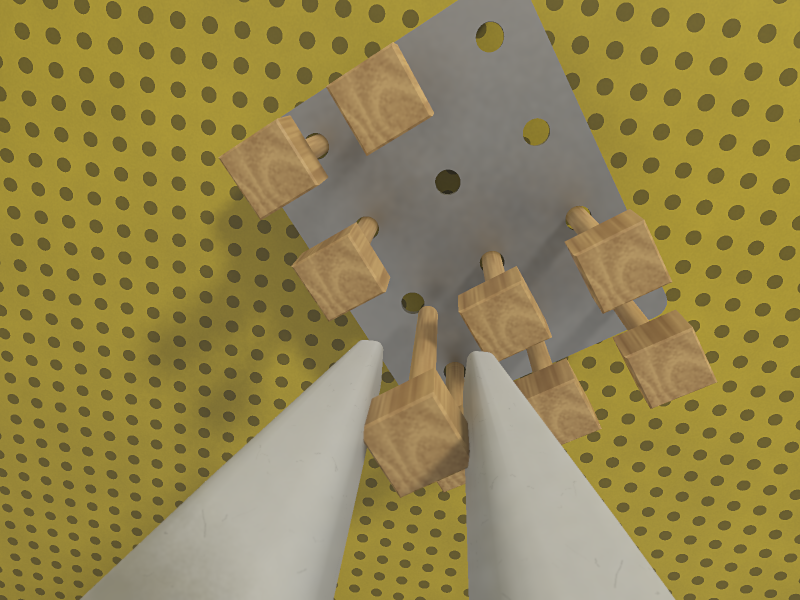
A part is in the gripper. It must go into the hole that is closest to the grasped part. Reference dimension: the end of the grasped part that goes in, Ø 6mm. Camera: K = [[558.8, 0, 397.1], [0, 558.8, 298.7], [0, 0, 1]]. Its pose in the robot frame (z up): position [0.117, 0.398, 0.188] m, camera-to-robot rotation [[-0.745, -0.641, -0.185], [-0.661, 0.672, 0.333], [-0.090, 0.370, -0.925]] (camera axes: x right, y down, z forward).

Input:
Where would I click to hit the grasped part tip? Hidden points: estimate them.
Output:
(427, 315)
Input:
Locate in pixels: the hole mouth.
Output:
(412, 303)
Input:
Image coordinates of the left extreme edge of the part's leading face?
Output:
(418, 313)
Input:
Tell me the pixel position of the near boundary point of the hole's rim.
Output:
(414, 292)
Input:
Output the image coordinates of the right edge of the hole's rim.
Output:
(424, 304)
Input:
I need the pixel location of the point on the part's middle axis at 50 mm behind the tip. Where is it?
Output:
(421, 387)
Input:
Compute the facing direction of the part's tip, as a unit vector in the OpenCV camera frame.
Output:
[0.08, -0.29, 0.95]
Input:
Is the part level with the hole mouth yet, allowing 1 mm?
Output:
no
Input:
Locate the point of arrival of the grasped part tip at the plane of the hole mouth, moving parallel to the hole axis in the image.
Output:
(429, 303)
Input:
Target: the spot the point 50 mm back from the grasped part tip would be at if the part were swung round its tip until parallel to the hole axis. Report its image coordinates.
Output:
(419, 404)
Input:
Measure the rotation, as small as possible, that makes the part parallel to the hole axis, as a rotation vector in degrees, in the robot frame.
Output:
[-4, -3, 0]
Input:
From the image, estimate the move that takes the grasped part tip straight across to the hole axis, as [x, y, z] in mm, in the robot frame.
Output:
[3.9, 3.5, 0.0]
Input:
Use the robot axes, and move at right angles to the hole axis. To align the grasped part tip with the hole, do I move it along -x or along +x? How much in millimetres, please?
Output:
+x, 4 mm
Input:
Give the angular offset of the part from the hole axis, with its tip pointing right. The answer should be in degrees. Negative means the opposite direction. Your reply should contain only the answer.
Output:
0.0
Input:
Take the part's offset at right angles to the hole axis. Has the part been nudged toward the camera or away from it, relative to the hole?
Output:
Toward it
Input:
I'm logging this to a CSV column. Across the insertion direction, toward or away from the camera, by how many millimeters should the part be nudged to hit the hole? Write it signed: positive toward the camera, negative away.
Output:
-1
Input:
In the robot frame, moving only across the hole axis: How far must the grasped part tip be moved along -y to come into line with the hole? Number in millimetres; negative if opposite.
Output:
-4
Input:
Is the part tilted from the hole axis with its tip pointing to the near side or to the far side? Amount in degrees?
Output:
far side, 4.9°
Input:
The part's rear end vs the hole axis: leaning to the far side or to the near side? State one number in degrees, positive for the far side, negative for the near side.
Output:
-4.9
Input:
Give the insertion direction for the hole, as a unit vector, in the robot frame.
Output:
[0.00, 0.00, -1.00]
